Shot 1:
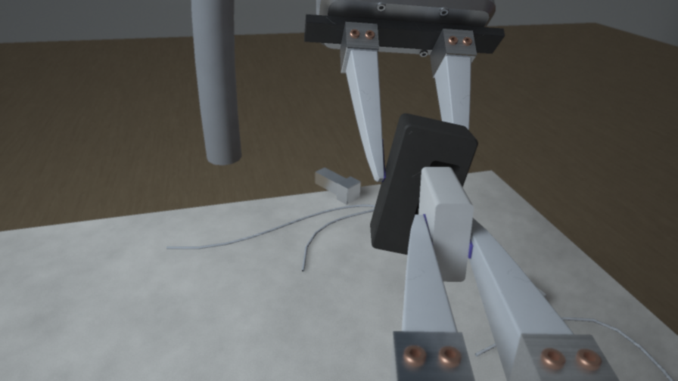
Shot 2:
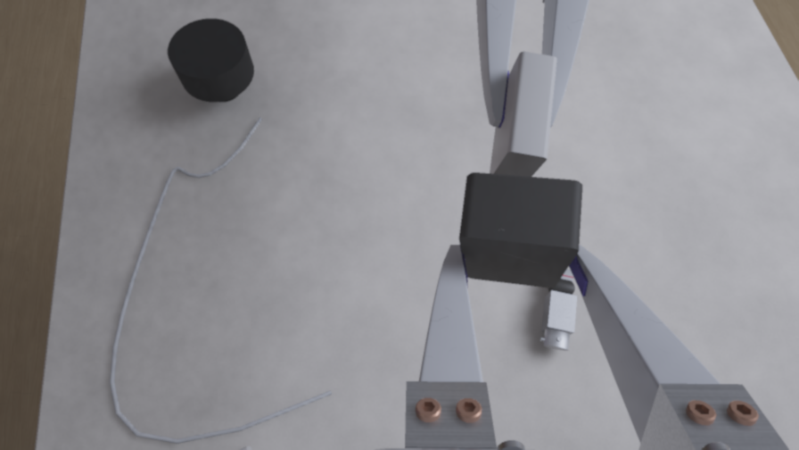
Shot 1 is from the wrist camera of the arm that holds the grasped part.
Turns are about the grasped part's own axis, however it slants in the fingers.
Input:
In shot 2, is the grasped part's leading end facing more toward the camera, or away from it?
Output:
toward
